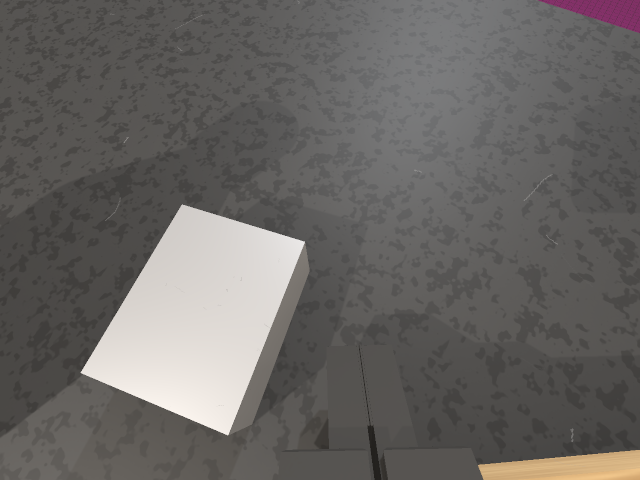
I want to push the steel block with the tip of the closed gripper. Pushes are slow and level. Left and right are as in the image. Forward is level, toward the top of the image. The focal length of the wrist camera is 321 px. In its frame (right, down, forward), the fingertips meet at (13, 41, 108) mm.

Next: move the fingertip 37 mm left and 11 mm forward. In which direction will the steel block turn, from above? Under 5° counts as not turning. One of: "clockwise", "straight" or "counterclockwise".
straight

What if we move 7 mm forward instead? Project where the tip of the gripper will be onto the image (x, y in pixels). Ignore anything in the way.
(357, 339)
